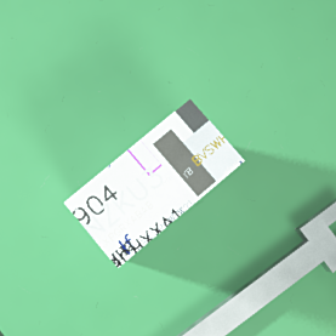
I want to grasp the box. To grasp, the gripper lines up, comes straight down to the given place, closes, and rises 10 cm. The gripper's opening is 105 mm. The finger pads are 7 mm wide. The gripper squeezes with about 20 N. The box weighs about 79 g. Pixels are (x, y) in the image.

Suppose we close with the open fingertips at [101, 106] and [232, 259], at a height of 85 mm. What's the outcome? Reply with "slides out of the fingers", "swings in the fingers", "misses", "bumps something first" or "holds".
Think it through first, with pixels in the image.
Way in: clear.
Between the pads: nothing. They close 6 mm short of it.
Answer: misses
